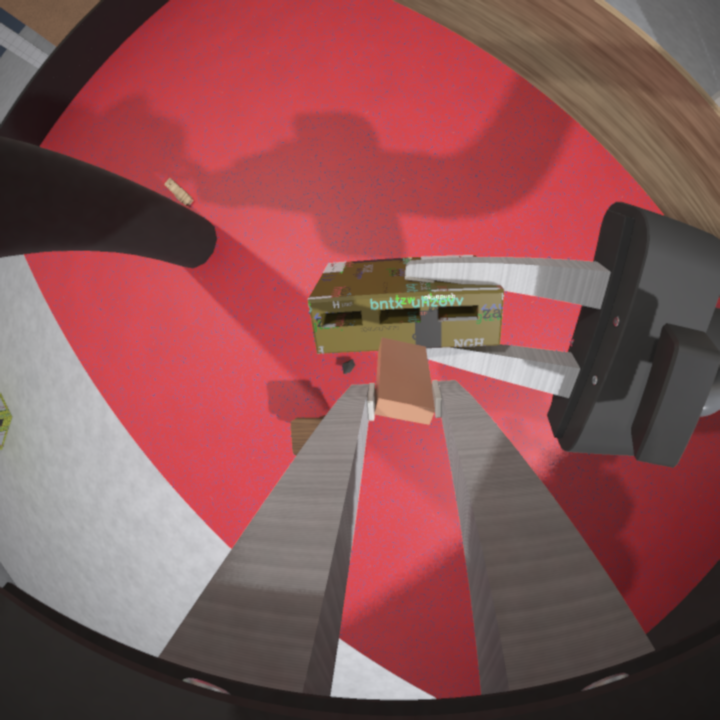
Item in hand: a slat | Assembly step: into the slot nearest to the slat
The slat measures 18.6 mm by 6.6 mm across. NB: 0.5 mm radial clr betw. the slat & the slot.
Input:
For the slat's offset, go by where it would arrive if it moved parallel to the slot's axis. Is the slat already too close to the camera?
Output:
No
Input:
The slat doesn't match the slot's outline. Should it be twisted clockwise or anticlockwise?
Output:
anticlockwise
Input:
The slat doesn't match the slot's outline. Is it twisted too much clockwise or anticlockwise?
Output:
clockwise
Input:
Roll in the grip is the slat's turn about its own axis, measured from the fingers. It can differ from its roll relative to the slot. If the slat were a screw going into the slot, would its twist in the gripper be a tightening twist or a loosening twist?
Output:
It would be a tightening twist of 17 degrees.
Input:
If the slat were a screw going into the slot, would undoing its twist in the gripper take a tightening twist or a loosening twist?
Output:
It would take a loosening twist of 17 degrees.
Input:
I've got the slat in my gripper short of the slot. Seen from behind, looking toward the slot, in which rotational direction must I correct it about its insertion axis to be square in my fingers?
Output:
Counter-clockwise
